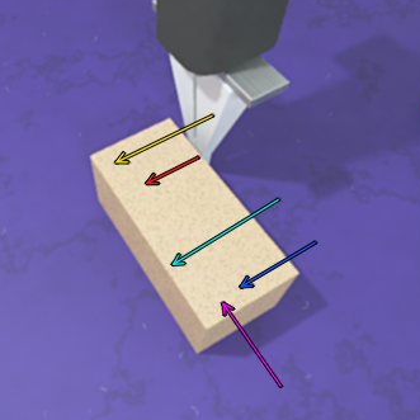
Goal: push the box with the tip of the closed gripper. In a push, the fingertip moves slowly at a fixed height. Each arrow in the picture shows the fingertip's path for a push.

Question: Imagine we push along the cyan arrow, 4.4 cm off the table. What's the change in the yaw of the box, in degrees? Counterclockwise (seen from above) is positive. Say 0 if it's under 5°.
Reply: -38

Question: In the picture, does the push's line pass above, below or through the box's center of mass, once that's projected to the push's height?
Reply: Below it

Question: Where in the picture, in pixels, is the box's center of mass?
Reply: (182, 231)

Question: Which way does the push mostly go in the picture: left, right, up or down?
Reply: left

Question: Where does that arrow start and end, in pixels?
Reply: From (278, 199) to (173, 264)
